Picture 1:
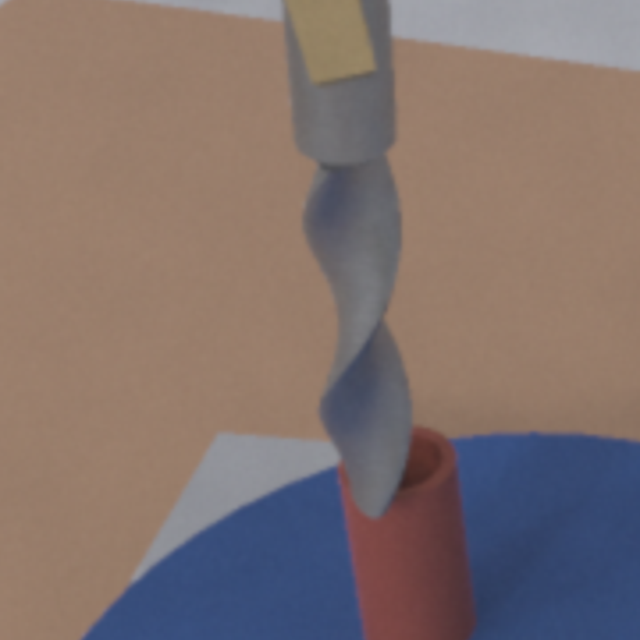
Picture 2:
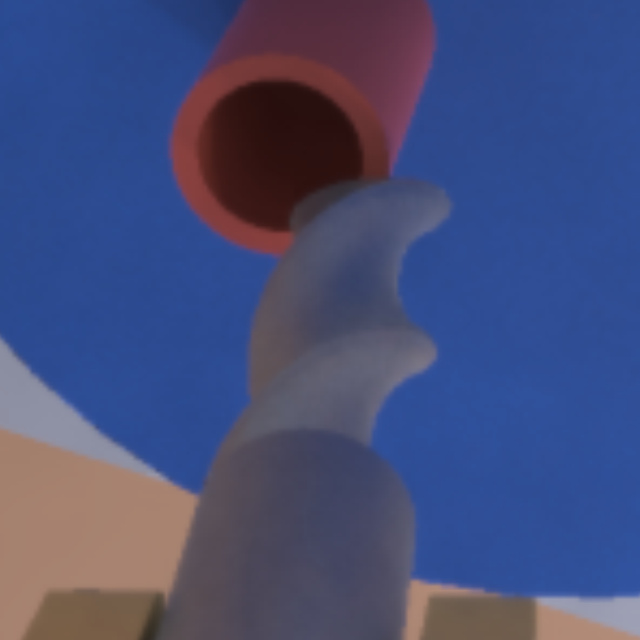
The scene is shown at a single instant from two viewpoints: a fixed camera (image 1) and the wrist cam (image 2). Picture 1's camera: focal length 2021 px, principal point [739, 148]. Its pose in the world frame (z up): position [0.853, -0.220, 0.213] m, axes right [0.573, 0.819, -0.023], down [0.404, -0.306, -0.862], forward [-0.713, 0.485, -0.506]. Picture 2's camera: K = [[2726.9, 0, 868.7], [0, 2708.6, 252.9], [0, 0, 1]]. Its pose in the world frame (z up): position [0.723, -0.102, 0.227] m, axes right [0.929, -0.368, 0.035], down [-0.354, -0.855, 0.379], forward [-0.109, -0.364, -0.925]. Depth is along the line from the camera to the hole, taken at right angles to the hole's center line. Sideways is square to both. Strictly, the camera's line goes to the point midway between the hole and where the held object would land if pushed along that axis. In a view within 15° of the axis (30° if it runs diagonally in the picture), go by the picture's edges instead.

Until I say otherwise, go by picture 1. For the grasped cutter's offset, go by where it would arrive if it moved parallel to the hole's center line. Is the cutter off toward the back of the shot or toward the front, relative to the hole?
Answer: Toward the front

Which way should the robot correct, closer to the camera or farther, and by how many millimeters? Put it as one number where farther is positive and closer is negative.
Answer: +6 mm

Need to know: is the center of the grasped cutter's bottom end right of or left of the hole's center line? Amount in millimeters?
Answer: left, 4 mm

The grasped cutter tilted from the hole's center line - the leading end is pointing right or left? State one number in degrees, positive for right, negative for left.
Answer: -3

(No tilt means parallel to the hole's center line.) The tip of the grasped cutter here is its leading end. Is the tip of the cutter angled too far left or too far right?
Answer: Too far left

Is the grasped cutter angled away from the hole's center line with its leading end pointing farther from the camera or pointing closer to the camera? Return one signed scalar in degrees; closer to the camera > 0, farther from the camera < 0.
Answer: -4

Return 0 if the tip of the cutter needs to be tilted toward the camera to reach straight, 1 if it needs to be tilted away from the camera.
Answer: 0

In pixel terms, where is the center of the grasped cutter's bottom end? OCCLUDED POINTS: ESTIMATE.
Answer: [370, 487]

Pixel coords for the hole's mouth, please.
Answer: [397, 461]

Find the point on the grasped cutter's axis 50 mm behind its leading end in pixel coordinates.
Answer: [345, 136]

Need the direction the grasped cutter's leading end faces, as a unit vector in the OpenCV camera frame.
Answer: [-0.05, 0.83, 0.55]

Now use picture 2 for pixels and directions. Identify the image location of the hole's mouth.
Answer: [280, 156]

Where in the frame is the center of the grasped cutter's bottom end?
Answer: [371, 212]

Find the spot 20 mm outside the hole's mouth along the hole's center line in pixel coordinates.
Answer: [224, 272]

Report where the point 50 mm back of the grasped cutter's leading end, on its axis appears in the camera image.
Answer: [305, 528]

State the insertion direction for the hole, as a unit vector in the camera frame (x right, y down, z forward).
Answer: [-0.04, -0.38, 0.92]

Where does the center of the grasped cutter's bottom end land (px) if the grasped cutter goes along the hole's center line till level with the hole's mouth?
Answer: [374, 204]

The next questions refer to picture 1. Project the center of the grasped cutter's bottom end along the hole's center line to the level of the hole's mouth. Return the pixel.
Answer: [372, 497]

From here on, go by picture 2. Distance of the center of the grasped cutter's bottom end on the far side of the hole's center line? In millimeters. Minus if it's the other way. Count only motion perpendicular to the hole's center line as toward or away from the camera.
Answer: 1

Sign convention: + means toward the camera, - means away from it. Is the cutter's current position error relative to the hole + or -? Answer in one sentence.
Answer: The error is -.
